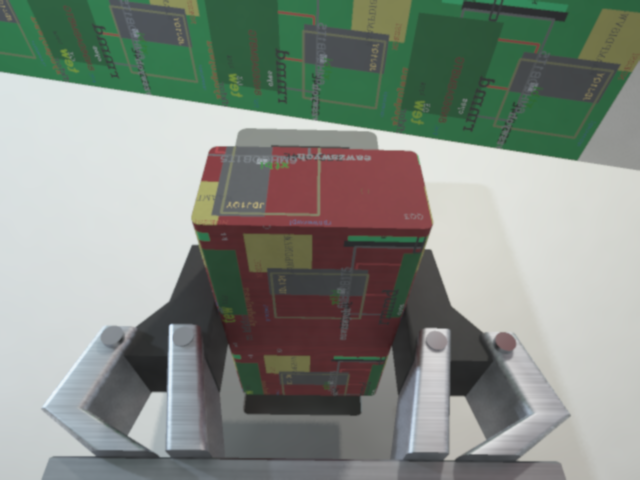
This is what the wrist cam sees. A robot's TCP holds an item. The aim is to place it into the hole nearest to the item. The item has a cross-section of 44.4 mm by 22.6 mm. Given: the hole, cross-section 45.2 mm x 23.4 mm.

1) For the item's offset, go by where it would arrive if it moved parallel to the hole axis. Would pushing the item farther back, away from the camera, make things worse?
No
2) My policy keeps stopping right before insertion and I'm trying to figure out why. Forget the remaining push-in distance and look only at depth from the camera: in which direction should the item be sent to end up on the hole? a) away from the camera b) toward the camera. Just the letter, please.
a
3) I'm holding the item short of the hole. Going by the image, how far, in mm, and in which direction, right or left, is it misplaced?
2 mm, right
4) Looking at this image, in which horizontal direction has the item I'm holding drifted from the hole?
To the right.
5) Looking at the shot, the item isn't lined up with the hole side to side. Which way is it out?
Right
